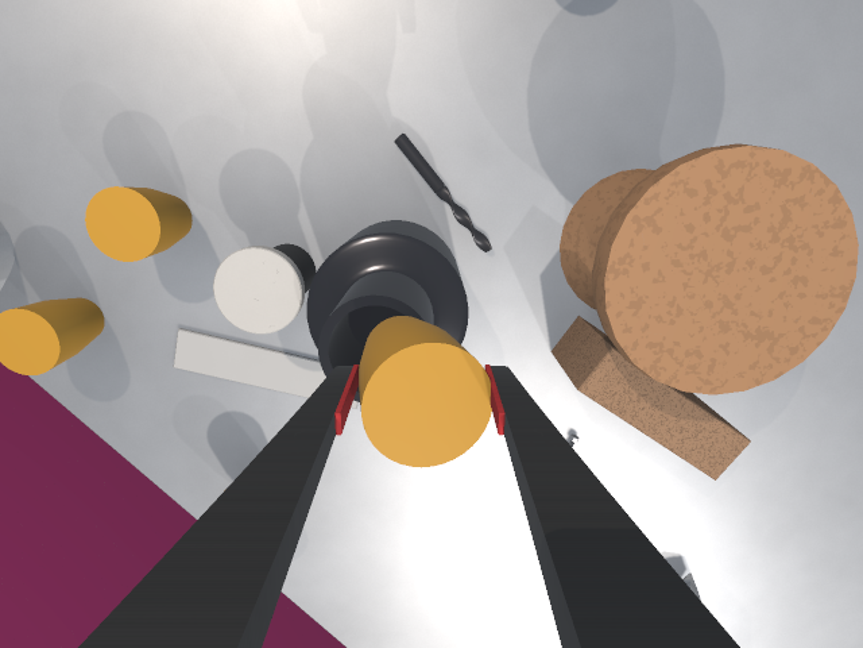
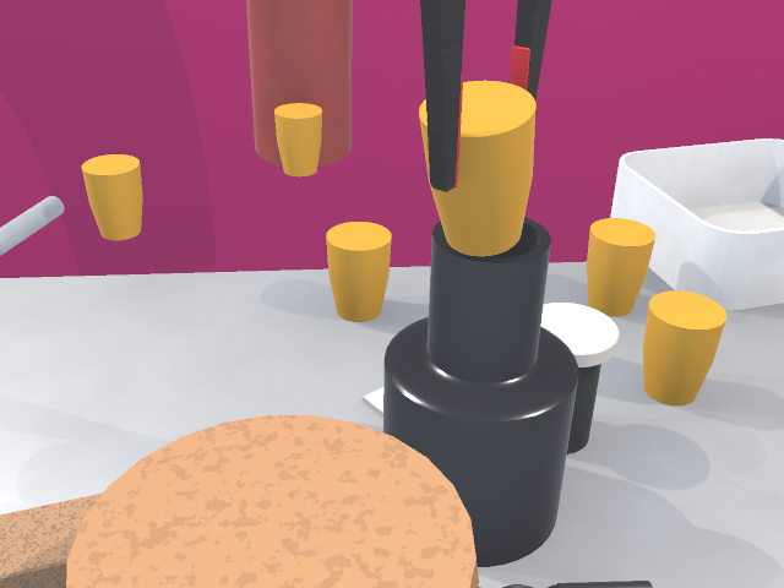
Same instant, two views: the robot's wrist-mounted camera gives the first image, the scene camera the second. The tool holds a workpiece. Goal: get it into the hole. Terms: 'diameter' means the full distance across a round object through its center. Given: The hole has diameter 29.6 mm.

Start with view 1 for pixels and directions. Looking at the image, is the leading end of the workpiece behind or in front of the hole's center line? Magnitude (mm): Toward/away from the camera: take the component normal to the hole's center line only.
In front, 4 mm
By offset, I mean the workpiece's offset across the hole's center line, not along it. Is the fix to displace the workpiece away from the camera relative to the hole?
Yes
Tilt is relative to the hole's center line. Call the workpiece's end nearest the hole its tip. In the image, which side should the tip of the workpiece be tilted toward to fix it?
Right
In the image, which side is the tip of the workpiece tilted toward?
Left
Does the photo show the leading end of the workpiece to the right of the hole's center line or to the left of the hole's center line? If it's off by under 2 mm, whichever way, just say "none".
Right
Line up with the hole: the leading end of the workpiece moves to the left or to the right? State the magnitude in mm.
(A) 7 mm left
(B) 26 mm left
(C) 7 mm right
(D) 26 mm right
A
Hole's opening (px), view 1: (376, 351)
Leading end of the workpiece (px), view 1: (401, 351)
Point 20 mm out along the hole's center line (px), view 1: (368, 374)
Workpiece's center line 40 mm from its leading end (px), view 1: (427, 404)
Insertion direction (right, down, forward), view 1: [0.00, -0.27, 0.96]
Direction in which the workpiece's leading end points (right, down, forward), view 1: [-0.21, -0.27, 0.94]
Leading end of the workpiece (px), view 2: (483, 233)
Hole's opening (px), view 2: (491, 235)
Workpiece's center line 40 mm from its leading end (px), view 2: (477, 111)
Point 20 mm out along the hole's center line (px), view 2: (496, 173)
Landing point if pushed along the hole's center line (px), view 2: (482, 246)
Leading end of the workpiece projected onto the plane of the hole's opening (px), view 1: (401, 346)
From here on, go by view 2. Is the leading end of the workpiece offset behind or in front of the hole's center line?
In front
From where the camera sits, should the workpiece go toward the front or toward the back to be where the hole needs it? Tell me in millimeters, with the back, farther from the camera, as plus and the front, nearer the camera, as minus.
+8 mm
